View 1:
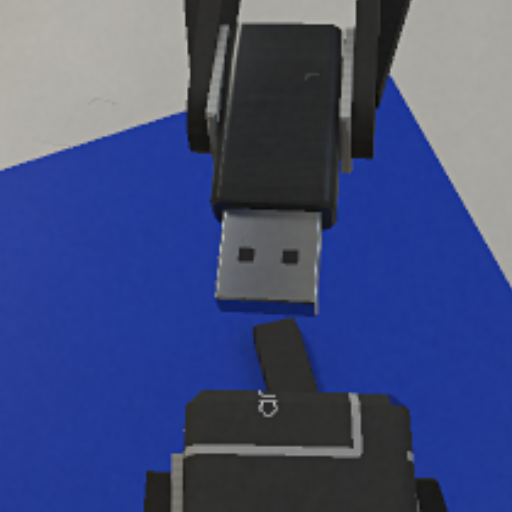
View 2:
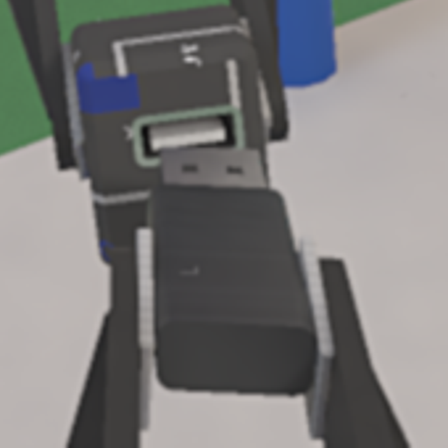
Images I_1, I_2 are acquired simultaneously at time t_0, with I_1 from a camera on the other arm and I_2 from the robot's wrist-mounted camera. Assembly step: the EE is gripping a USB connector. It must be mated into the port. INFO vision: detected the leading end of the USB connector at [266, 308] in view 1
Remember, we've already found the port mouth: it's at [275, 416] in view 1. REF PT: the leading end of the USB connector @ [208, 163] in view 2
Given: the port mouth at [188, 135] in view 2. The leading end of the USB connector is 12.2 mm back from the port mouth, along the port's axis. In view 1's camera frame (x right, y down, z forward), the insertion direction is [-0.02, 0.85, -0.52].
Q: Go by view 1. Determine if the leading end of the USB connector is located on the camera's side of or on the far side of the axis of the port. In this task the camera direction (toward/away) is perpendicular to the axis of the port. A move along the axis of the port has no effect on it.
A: Camera's side
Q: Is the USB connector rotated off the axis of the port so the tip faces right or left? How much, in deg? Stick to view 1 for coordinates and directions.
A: Left, 5.1 deg
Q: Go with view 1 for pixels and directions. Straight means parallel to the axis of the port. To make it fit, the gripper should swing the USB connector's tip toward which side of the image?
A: Right
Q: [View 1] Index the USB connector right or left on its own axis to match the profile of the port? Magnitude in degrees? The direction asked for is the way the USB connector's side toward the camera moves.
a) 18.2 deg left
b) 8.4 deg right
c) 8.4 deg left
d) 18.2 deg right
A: b
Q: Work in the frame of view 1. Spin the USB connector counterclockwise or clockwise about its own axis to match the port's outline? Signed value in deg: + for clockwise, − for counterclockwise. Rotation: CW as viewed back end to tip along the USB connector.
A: -8.4
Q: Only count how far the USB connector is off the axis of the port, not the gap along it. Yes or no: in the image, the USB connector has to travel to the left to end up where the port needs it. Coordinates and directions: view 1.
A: No
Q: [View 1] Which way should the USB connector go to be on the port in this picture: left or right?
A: right
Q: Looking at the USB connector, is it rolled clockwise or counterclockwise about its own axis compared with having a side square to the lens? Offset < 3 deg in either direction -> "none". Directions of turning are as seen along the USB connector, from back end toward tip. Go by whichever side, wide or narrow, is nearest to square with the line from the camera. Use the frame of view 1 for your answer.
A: Clockwise
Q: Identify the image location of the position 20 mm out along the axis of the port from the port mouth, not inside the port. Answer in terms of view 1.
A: [272, 253]
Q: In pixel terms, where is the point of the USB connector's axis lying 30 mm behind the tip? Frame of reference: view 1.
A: [283, 91]
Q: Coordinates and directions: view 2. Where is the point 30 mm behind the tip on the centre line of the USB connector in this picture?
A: [228, 307]
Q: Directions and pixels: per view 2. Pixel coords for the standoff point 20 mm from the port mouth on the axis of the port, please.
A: [212, 212]
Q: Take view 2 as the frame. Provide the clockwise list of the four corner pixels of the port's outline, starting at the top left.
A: [138, 124], [233, 111], [237, 147], [143, 160]
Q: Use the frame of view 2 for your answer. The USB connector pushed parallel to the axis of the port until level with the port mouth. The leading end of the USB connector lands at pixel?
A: [194, 120]
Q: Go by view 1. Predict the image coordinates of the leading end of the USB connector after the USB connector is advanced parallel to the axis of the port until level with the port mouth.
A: [267, 410]
